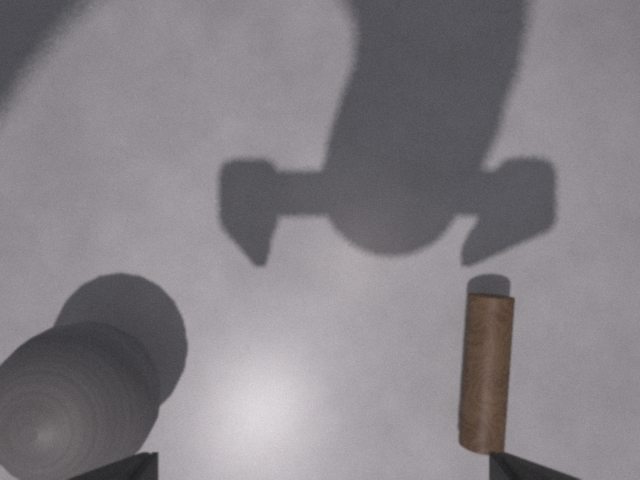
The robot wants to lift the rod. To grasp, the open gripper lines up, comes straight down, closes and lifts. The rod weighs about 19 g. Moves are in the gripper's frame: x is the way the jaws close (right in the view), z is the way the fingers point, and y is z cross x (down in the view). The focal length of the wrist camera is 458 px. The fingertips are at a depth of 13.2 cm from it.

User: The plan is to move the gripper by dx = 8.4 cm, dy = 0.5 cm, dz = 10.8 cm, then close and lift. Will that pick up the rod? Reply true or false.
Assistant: true

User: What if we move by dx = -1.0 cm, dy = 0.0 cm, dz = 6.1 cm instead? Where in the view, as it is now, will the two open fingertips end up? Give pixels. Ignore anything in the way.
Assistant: (185, 394) and (411, 393)

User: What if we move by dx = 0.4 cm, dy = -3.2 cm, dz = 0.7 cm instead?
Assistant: (179, 351) and (492, 350)
